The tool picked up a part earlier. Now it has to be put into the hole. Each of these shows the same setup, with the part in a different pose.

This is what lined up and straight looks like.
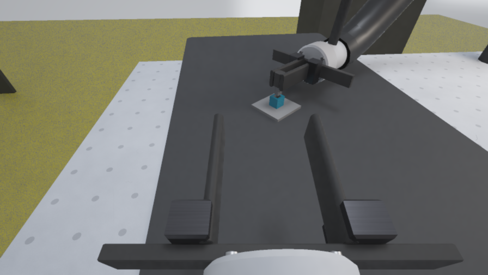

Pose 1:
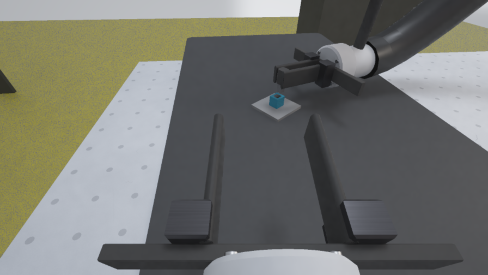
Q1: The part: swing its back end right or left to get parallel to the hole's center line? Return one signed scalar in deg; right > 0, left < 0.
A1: -2

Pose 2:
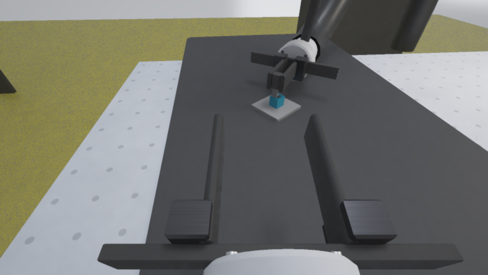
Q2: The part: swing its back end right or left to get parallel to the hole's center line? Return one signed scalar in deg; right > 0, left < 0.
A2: -2

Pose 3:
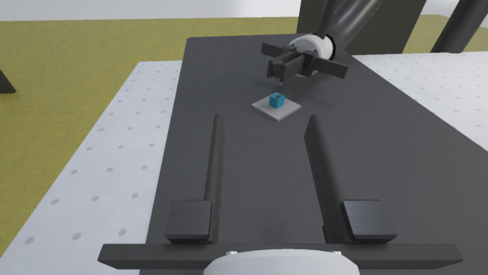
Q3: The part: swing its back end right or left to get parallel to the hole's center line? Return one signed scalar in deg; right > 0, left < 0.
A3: 9

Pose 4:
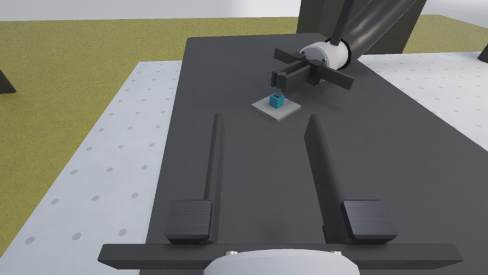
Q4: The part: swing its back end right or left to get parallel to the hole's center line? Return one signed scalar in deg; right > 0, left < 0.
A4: 0

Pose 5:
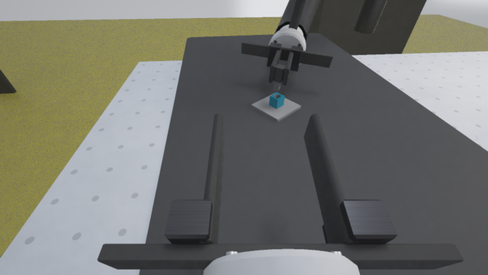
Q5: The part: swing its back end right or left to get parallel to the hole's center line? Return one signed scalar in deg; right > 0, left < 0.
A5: -3

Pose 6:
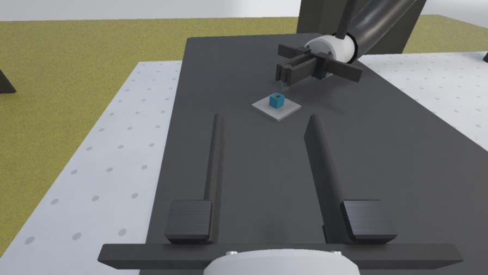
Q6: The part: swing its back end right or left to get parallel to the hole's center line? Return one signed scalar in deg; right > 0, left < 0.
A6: 1

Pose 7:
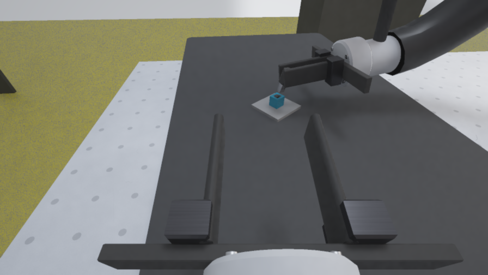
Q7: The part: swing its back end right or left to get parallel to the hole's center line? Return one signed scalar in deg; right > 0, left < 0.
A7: -15
